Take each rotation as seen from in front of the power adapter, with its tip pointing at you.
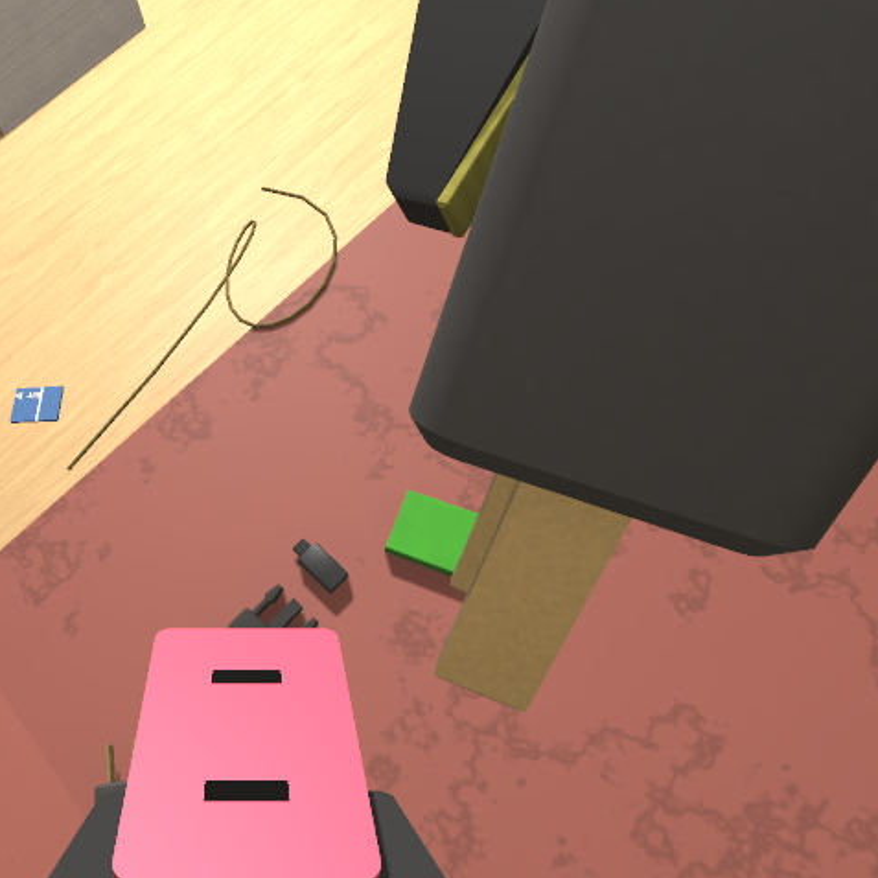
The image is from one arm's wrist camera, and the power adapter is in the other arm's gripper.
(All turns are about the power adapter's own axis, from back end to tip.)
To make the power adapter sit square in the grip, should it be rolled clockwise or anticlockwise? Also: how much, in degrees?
Anticlockwise, 26°
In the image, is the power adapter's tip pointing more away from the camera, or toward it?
Away
